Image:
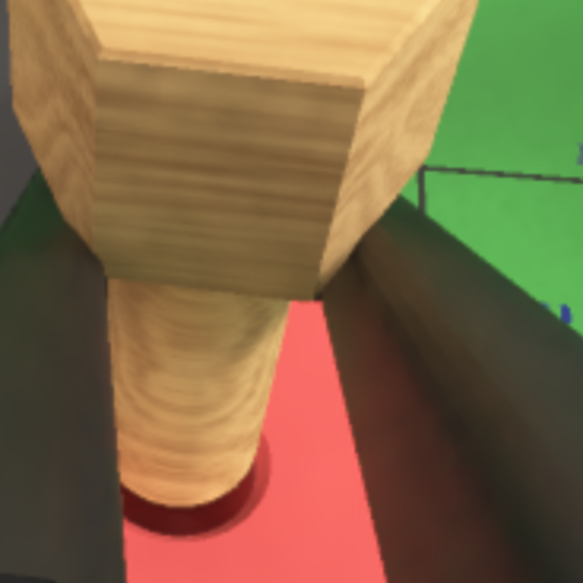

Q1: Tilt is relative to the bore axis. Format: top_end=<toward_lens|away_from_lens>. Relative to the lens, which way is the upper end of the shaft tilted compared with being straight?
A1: top_end=toward_lens

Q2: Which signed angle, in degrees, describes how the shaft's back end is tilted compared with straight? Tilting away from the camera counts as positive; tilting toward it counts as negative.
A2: -10°

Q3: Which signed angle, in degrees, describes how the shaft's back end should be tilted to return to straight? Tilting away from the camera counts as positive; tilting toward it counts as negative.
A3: +10°
